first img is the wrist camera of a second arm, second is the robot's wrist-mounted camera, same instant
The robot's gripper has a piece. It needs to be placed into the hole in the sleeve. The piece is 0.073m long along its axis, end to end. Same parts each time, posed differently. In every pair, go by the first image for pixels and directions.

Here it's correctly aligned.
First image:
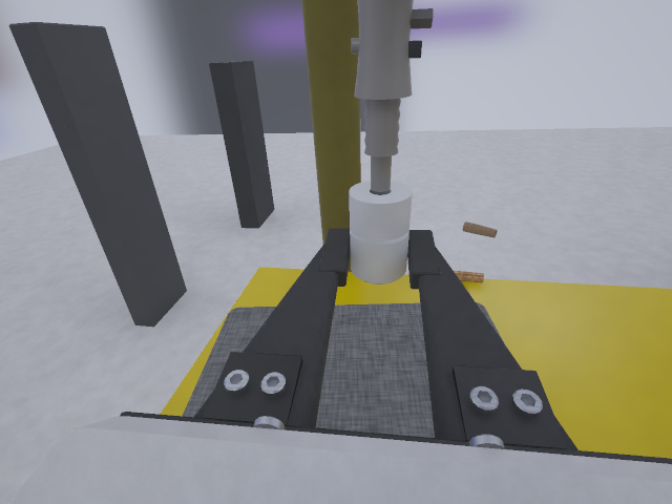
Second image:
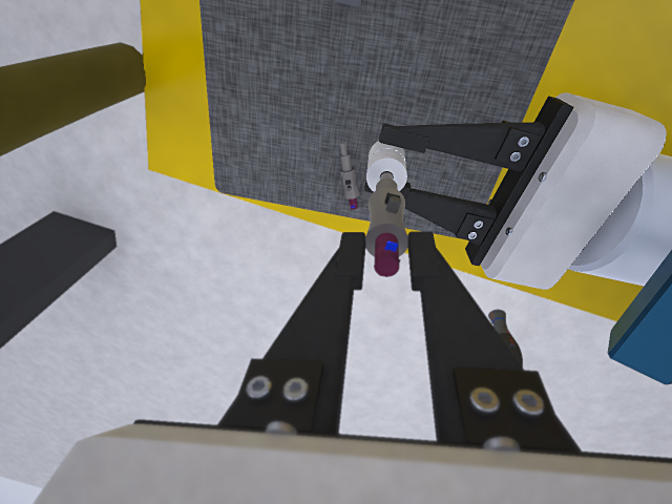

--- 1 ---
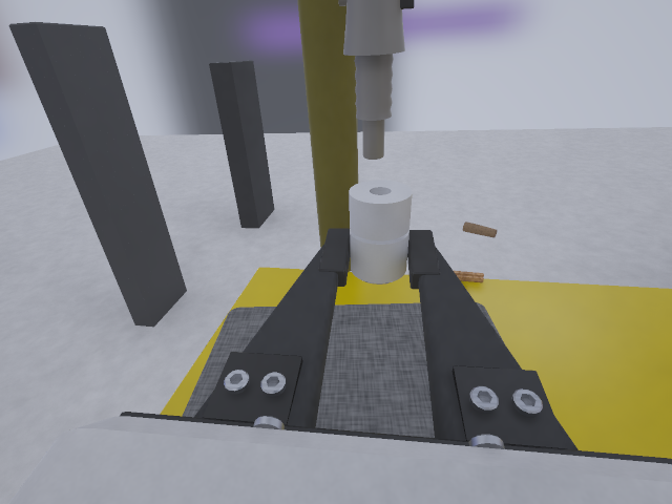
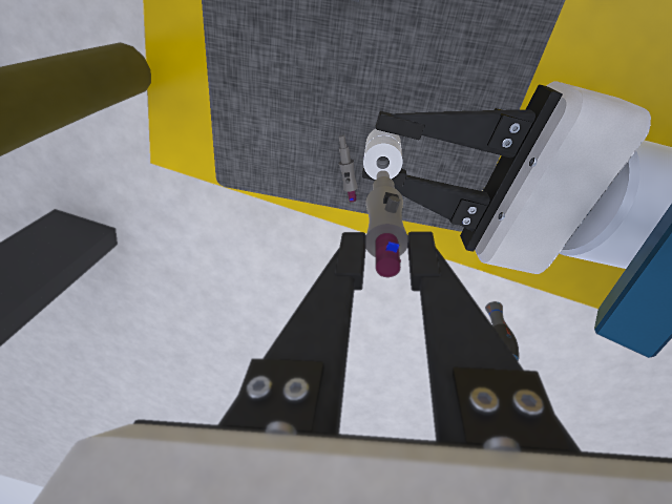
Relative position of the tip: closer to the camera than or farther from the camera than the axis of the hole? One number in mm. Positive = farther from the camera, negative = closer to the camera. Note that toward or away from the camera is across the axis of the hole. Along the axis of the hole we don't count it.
-0.8
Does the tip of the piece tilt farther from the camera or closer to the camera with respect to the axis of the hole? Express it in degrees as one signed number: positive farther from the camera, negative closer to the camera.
2
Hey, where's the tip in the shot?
(373, 156)
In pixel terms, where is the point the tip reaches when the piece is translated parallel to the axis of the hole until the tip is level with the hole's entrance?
(373, 191)

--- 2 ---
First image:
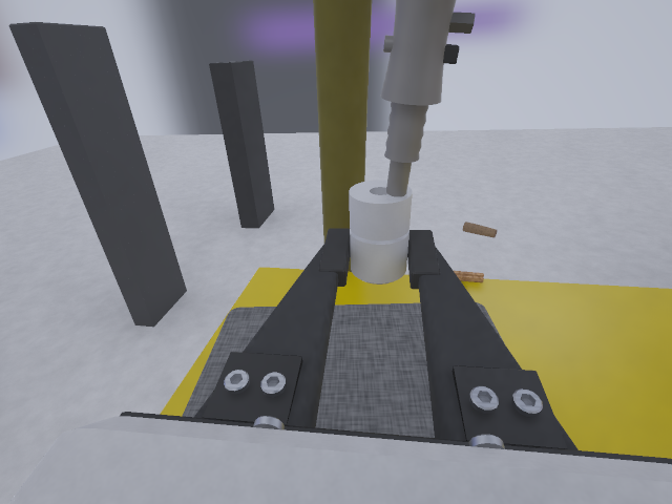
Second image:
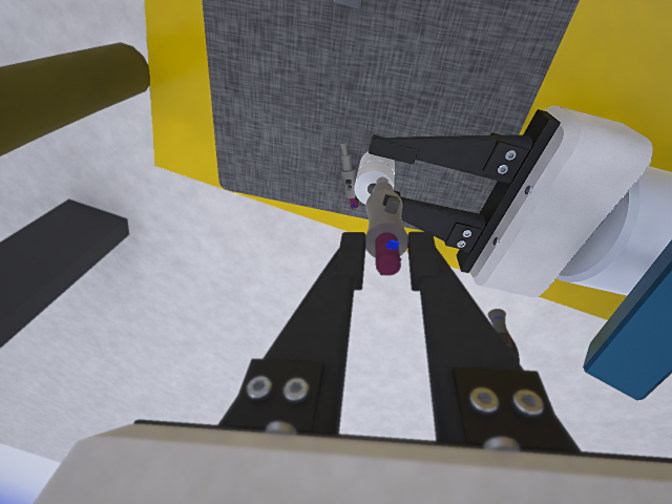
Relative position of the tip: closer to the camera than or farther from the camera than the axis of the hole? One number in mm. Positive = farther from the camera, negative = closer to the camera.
-2.9
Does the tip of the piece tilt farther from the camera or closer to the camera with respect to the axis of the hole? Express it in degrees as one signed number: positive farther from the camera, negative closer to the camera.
3
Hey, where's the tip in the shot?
(396, 192)
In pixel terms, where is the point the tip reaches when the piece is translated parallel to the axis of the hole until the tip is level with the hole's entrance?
(396, 194)

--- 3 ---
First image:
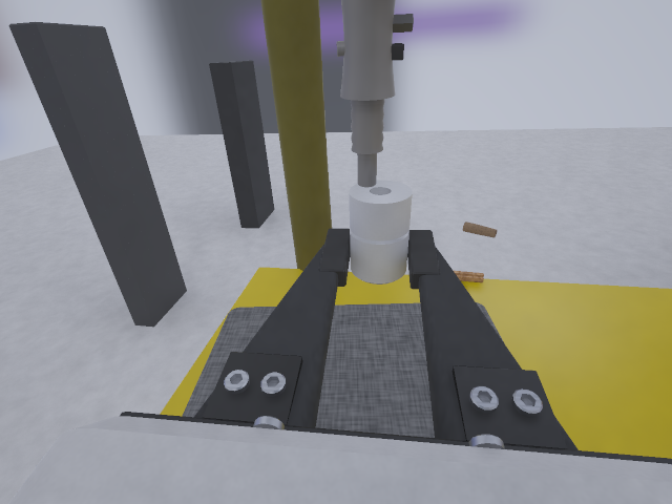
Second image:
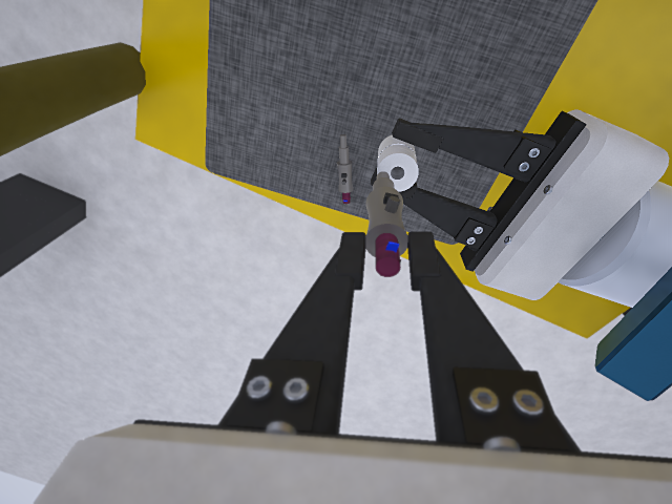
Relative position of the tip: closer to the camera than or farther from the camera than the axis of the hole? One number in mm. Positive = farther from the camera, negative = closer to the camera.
6.0
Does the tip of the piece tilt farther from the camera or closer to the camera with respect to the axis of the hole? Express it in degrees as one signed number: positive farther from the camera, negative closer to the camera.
2
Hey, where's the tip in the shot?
(366, 183)
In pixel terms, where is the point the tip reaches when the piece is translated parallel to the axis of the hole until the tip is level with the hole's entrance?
(366, 184)

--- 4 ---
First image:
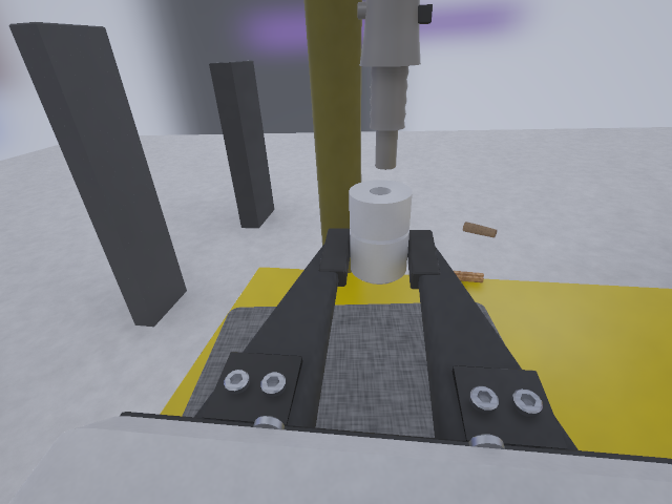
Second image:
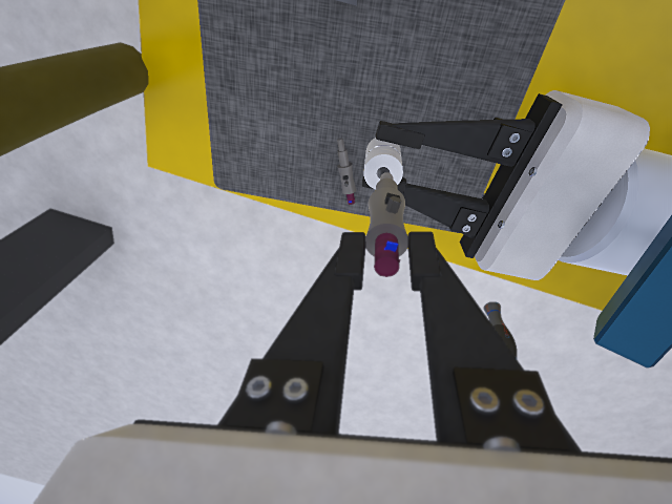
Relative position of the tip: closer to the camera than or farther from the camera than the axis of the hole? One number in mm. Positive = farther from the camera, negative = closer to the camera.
-1.3
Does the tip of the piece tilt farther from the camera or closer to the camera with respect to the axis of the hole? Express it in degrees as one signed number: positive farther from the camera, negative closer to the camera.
-1
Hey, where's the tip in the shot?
(385, 166)
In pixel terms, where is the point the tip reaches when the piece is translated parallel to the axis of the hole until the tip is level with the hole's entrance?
(384, 192)

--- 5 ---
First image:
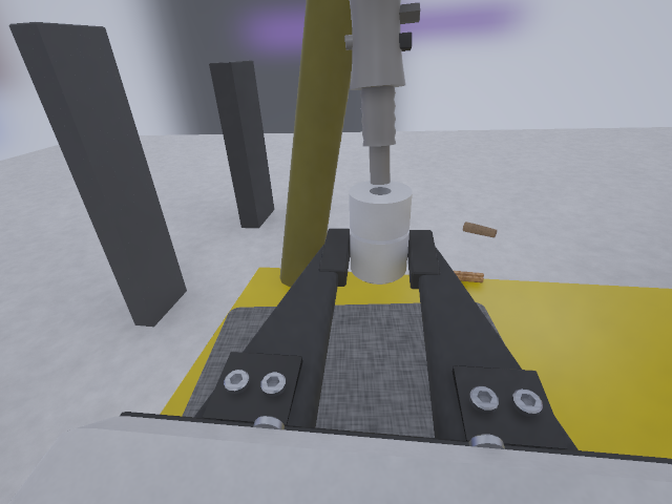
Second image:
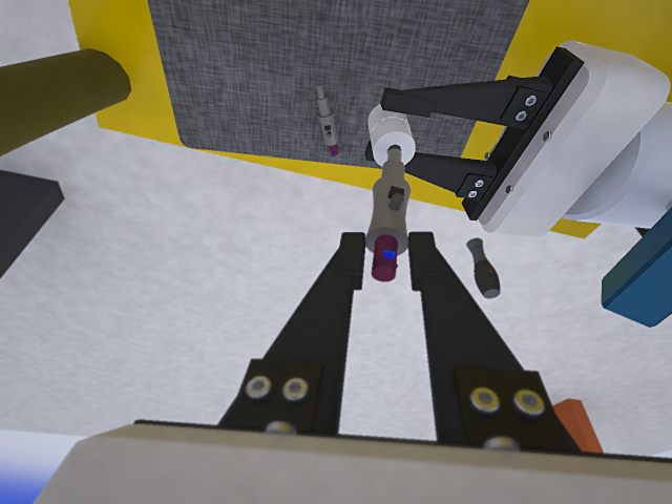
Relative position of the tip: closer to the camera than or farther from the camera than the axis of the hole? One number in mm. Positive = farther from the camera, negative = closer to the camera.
0.0
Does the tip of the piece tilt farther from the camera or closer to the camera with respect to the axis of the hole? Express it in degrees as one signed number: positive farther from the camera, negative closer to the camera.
-10
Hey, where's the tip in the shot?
(380, 183)
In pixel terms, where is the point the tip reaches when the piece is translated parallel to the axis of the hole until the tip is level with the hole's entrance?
(380, 191)
